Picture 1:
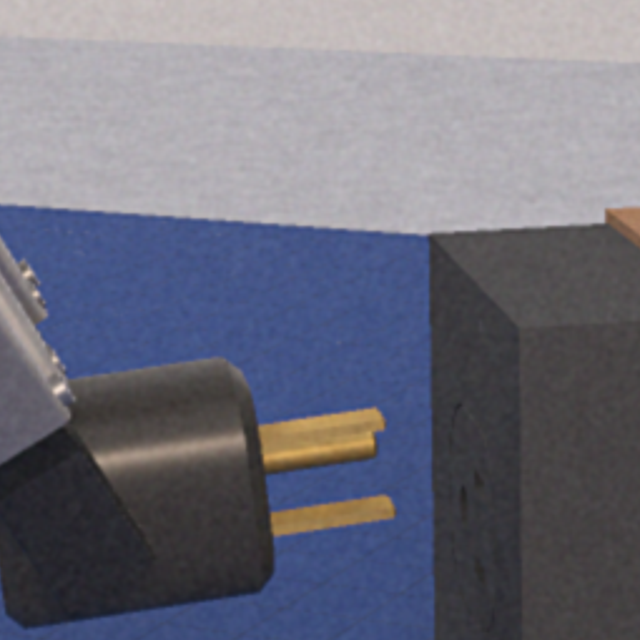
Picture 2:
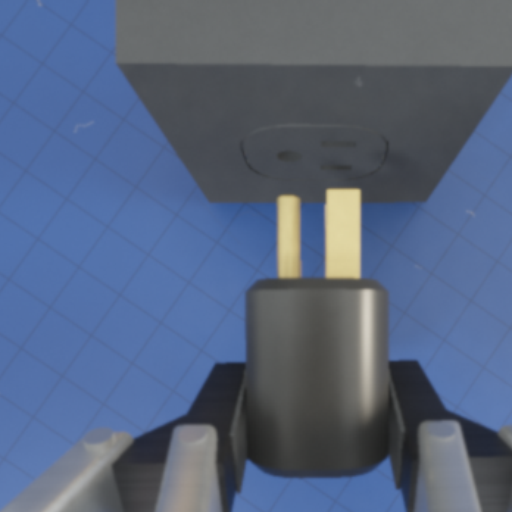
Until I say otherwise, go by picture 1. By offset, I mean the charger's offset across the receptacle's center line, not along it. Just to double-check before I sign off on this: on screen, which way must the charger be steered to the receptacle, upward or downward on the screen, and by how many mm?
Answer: Downward, 10.0 mm
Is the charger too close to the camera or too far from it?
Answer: Too close
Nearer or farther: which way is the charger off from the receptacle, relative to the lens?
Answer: Nearer
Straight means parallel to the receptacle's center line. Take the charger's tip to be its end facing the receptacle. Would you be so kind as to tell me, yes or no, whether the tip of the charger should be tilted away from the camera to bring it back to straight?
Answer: Yes
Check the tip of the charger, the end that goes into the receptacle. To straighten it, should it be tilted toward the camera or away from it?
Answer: Away from it
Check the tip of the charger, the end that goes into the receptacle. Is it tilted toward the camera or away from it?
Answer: Toward the camera
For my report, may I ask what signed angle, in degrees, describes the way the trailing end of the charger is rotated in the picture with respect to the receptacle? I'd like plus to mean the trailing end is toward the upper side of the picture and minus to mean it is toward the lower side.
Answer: -5.0°
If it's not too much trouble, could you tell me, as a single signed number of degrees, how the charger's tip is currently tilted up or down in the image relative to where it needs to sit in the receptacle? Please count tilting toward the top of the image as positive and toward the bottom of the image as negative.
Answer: +5.0°
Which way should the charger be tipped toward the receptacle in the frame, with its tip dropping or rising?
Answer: dropping
